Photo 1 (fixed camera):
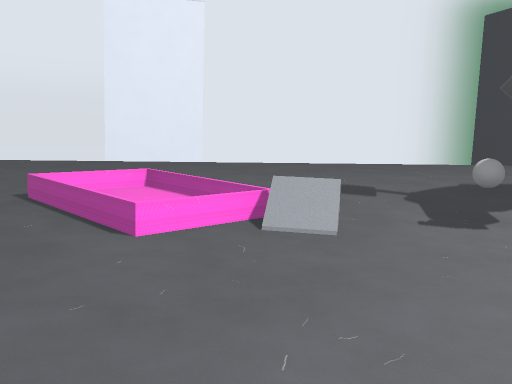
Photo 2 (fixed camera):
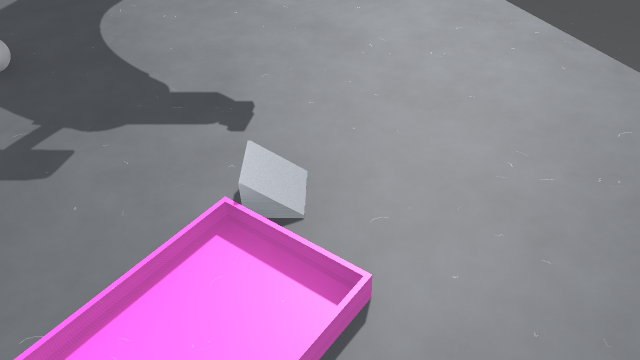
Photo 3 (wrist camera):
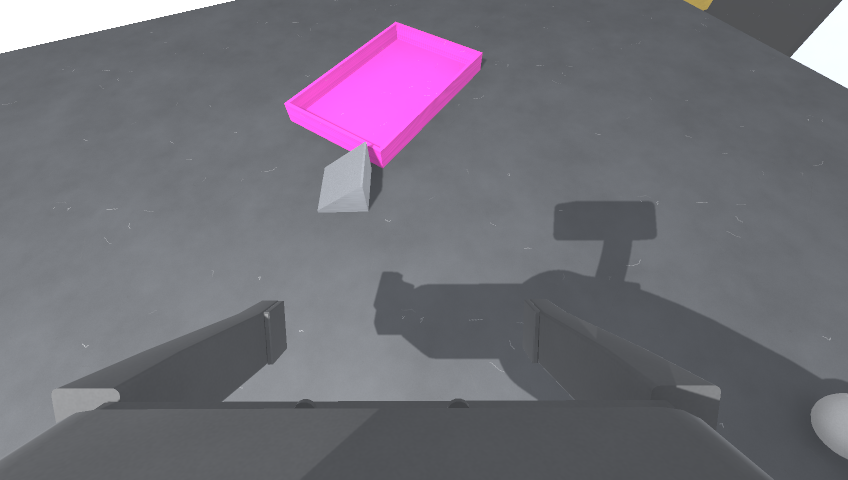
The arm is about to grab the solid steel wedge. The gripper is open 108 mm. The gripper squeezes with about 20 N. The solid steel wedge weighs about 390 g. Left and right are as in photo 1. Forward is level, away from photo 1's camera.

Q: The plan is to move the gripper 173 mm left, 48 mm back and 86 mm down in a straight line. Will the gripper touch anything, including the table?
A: No.
